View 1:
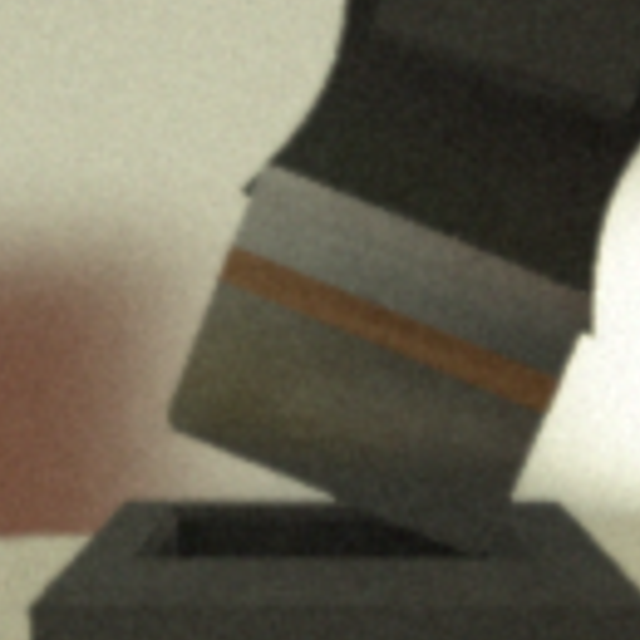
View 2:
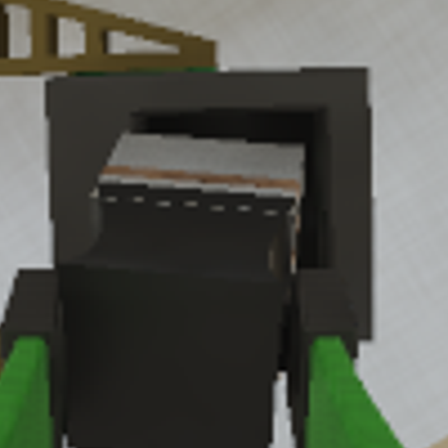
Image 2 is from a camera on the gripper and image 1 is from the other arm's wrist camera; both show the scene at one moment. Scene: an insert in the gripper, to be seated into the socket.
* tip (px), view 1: [340, 459]
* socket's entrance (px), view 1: [333, 530]
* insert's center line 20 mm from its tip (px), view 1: [425, 252]
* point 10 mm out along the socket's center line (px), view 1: [333, 421]
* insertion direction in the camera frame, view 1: [0.00, 0.98, 0.17]
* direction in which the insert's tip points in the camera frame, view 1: [-0.37, 0.88, 0.29]
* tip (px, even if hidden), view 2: [211, 215]
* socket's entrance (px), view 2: [233, 206]
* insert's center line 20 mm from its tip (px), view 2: [193, 280]
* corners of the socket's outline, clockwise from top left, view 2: [136, 116], [323, 110], [328, 295], [144, 301]
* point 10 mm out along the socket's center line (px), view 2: [233, 213]
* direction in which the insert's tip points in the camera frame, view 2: [0.16, -0.45, 0.88]
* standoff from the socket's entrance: 7 mm
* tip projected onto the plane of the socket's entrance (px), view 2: [212, 211]
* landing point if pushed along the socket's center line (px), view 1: [340, 536]
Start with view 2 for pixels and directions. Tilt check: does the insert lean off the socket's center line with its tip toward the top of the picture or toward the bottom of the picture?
up
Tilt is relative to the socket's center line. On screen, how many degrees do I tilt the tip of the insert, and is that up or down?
22°, down
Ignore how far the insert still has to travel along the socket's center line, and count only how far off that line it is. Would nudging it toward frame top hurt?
No
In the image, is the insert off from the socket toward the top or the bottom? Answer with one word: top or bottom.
bottom
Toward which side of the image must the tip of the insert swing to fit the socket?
Left
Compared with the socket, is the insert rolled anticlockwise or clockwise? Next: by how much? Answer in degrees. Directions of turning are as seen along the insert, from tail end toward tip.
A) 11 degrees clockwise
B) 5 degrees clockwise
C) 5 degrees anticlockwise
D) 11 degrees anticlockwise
B
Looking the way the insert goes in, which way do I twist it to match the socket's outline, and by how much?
Counterclockwise, 5°
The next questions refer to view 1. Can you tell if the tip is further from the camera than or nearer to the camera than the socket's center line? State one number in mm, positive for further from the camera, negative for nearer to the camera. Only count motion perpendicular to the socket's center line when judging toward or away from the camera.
-4
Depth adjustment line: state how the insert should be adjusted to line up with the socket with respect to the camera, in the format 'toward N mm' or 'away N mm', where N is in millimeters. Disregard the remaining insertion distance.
away 4 mm
